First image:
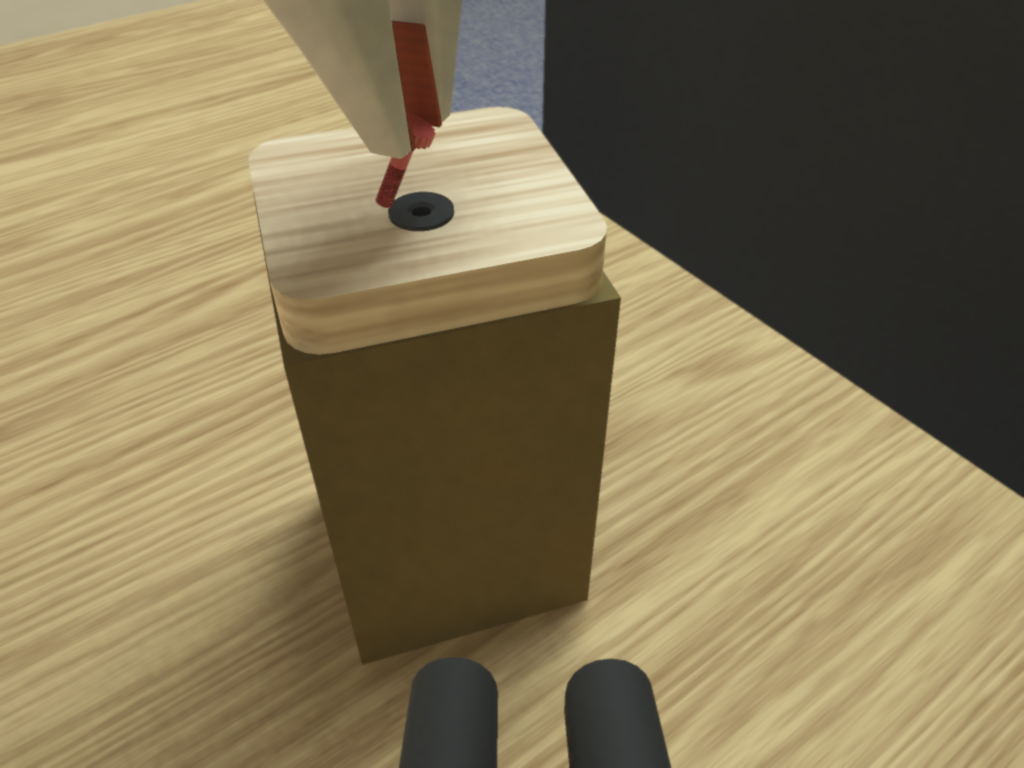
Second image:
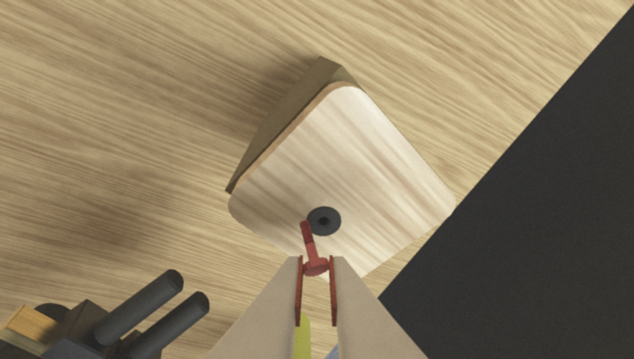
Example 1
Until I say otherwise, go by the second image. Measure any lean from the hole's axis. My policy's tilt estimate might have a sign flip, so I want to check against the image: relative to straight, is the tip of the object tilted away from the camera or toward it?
The tip is tilted toward the camera.

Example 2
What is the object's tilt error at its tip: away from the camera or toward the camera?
The tip is off by 21.6° toward the camera.

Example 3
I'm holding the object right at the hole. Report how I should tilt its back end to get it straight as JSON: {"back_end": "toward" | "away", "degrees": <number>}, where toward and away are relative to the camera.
{"back_end": "toward", "degrees": 21.6}

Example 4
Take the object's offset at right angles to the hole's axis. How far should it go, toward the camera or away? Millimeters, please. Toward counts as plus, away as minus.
-4.4 mm

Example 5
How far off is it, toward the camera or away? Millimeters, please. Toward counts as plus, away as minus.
+4.4 mm

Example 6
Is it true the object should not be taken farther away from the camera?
No

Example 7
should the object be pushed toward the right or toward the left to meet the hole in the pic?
toward the right

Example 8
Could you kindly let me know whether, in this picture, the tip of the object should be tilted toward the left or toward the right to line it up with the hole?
The tip should be tilted toward the right.

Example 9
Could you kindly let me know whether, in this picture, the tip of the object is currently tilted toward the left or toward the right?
The tip is tilted toward the left.
